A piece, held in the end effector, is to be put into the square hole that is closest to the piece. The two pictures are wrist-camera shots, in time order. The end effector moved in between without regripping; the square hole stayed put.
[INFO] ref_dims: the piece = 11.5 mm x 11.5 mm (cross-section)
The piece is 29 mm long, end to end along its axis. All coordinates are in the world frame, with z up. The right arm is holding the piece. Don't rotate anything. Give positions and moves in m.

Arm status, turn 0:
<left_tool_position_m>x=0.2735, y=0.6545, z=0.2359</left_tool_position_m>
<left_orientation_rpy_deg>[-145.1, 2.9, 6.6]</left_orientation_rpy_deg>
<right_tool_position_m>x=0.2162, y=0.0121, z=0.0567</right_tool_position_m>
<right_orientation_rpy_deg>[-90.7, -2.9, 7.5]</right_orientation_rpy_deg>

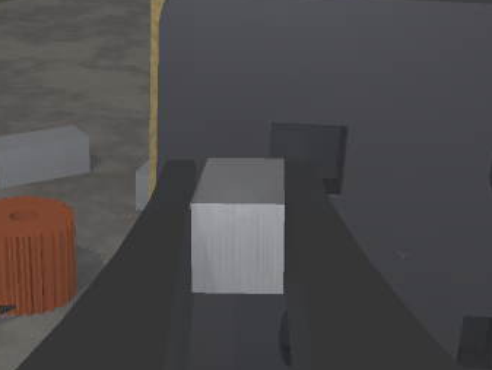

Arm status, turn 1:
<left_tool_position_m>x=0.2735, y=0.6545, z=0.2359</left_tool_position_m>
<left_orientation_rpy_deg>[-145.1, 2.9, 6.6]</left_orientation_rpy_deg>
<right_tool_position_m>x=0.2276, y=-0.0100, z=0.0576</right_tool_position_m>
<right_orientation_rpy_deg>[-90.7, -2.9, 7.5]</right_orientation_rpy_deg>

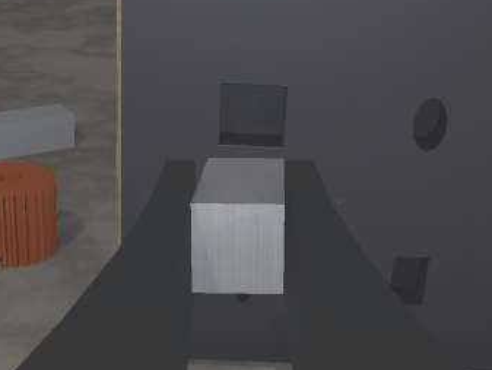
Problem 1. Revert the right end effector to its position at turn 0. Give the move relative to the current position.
x=-0.0114, y=0.0221, z=-0.0009
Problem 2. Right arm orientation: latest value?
[-90.7, -2.9, 7.5]
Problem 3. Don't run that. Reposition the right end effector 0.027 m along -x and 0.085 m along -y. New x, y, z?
x=0.2006, y=-0.0950, z=0.0576
